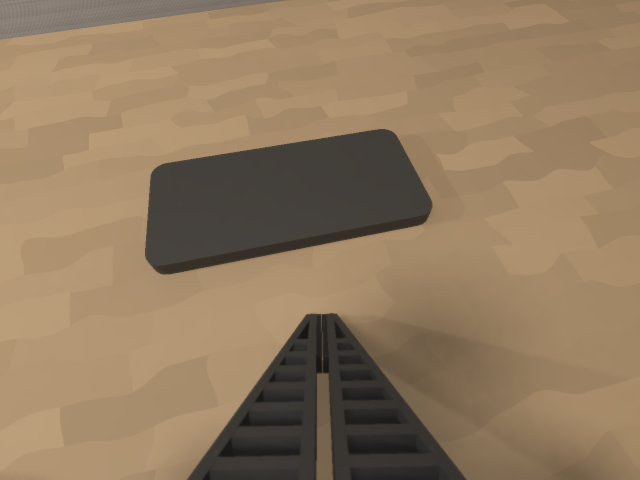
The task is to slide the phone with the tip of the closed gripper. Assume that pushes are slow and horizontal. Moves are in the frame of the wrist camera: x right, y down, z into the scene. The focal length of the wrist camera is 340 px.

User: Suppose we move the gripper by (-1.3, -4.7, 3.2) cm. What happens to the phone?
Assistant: It slides along with almost no turn.
